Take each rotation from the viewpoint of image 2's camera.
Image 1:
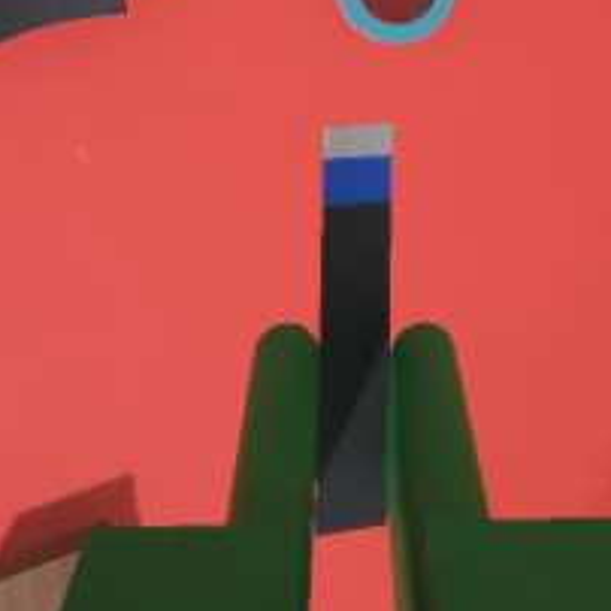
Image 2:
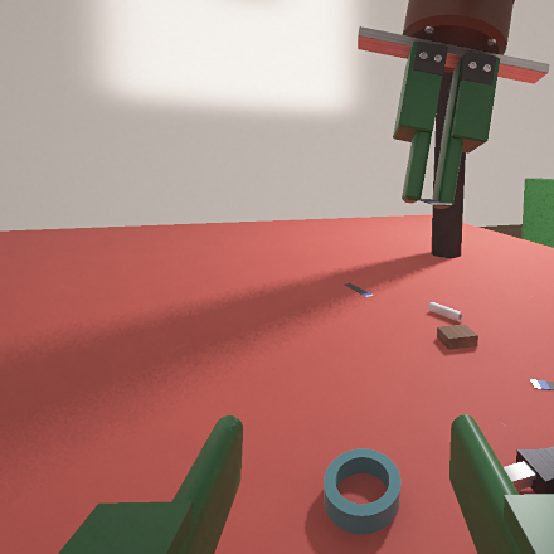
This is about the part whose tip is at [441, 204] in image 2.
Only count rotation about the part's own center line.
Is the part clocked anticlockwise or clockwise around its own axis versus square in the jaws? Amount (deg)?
9.7° anticlockwise
